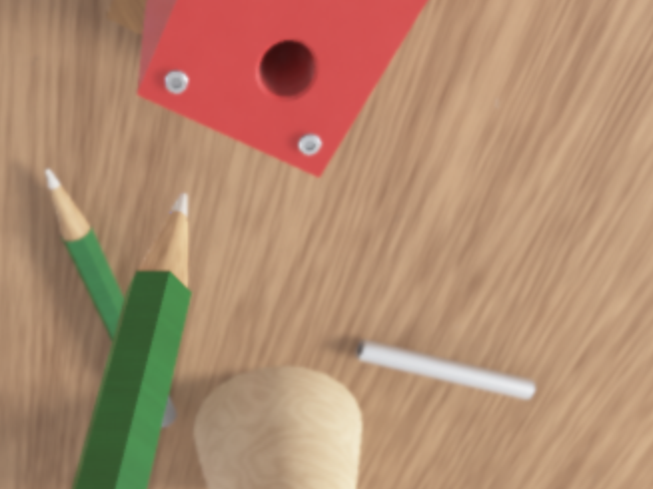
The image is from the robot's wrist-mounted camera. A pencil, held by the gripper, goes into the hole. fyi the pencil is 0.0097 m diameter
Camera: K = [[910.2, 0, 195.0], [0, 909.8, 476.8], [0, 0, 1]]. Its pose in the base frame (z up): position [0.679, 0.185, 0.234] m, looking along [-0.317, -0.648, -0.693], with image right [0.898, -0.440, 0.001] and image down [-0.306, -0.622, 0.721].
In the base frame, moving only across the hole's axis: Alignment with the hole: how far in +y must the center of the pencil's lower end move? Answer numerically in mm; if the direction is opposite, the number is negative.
-5.6
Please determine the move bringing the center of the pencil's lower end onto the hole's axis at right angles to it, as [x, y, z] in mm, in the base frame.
[17.7, -5.6, 0.0]
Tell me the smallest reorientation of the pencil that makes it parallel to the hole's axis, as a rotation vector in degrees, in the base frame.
[-7, 14, 0]
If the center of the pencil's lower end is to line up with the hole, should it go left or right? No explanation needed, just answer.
right
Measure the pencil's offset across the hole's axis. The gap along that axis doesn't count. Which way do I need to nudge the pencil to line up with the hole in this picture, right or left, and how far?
Right, 18.6 mm
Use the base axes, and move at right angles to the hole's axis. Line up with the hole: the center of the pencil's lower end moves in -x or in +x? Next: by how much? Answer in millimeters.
+x, 17.7 mm
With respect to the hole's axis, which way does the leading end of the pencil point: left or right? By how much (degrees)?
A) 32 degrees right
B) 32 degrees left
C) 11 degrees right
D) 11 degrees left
C
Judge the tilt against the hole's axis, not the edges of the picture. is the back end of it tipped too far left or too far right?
left
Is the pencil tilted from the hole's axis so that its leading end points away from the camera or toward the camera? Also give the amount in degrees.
toward, 11 degrees
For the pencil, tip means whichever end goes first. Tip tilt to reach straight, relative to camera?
11° away from the camera.
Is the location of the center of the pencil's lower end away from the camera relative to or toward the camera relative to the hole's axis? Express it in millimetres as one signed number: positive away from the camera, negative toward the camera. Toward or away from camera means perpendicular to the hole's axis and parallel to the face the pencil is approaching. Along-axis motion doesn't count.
0.7
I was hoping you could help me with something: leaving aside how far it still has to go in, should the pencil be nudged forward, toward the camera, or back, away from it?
forward
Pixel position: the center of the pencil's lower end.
x=183, y=195
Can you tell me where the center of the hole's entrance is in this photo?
x=287, y=70
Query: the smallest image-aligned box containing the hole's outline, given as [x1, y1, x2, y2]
[259, 41, 315, 98]
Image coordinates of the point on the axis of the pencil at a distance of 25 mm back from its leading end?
x=151, y=319
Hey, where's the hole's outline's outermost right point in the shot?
x=315, y=67
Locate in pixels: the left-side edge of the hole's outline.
x=258, y=73
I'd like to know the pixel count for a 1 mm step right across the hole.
5.6
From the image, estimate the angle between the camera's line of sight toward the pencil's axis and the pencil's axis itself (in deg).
43 degrees
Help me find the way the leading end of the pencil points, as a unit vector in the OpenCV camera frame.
[0.17, -0.84, 0.51]
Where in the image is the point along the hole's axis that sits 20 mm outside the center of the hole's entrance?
x=295, y=120
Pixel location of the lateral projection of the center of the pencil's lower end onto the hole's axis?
x=305, y=178
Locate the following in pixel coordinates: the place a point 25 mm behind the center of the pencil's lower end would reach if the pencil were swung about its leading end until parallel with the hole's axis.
x=181, y=290
